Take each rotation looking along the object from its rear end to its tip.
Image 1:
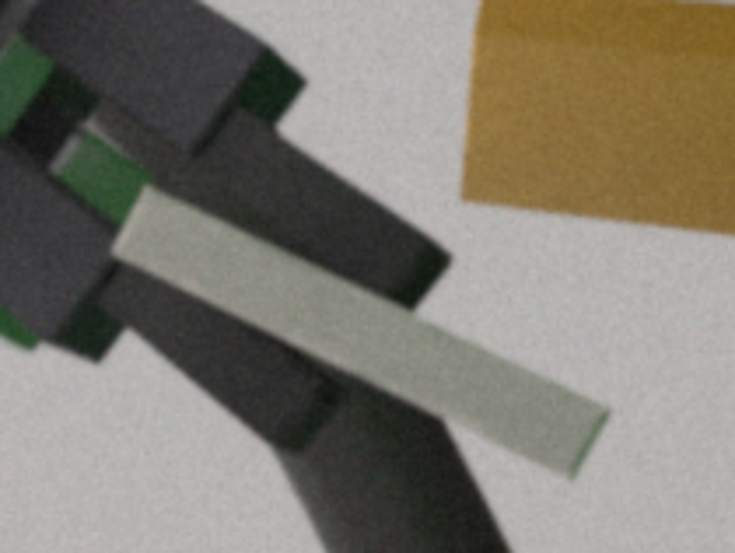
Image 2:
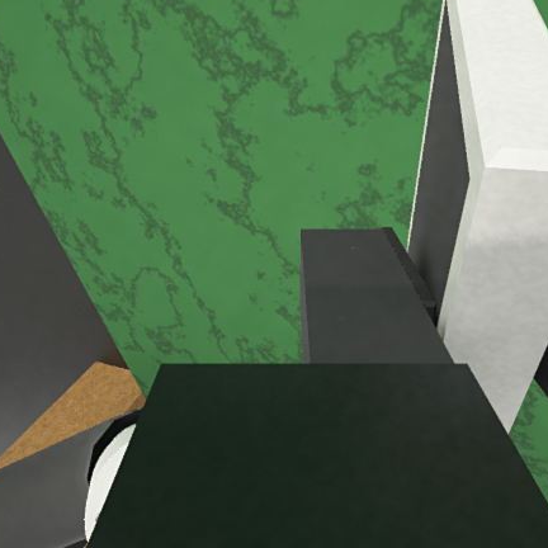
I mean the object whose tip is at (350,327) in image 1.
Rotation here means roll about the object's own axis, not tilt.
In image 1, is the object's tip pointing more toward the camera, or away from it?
Toward

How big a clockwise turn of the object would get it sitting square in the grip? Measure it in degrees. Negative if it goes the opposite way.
-10

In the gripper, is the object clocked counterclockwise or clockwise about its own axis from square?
Clockwise
